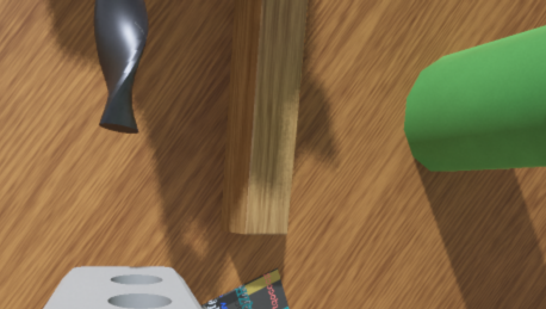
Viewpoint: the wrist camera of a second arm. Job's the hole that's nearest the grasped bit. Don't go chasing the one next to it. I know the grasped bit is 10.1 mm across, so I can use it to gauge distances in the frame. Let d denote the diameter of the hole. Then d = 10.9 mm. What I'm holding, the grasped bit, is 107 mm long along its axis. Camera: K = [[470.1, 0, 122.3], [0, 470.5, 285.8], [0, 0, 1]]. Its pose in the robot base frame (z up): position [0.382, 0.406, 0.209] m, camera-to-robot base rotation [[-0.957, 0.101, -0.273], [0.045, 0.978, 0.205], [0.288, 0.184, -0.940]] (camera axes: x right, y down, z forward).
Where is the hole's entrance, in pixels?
[136, 279]
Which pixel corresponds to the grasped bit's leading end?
[119, 128]
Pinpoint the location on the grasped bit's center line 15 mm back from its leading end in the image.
[120, 44]
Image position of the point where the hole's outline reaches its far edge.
[136, 274]
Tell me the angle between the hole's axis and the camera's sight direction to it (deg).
79
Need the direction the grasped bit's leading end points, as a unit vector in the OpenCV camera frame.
[-0.02, 1.00, 0.10]
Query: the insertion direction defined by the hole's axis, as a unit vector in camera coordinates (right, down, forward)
[0.00, 0.98, 0.21]
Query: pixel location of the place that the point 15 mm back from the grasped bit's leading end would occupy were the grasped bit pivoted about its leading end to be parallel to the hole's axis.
[119, 41]
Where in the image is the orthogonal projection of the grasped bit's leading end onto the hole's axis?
[137, 131]
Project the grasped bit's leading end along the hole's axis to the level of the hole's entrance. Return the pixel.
[119, 283]
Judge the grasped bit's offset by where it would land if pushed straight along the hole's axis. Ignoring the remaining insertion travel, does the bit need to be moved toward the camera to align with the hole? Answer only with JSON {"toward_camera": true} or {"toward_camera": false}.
{"toward_camera": false}
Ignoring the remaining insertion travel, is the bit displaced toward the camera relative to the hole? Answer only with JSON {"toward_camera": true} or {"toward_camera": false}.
{"toward_camera": true}
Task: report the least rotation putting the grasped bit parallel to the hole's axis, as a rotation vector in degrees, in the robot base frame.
[-6, 0, 3]
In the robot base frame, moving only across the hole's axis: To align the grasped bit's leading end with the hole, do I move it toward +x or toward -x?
-x
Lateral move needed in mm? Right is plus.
3 mm
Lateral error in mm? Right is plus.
-3 mm
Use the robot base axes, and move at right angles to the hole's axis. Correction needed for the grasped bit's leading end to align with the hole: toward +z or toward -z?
-z
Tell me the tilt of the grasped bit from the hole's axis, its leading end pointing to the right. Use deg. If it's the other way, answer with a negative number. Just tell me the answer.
-1
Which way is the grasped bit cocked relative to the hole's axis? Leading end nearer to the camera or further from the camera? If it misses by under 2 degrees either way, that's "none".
Nearer
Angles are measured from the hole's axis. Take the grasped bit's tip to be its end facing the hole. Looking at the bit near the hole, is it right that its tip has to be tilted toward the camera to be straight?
No
